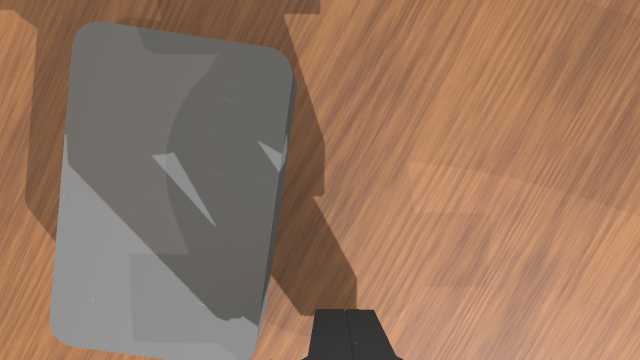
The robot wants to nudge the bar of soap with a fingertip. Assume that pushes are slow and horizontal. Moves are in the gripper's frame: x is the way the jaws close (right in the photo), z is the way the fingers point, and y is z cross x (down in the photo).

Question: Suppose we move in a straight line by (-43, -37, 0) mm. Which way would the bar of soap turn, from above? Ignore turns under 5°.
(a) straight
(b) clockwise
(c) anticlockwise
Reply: b

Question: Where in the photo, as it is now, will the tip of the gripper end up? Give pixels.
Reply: (212, 216)
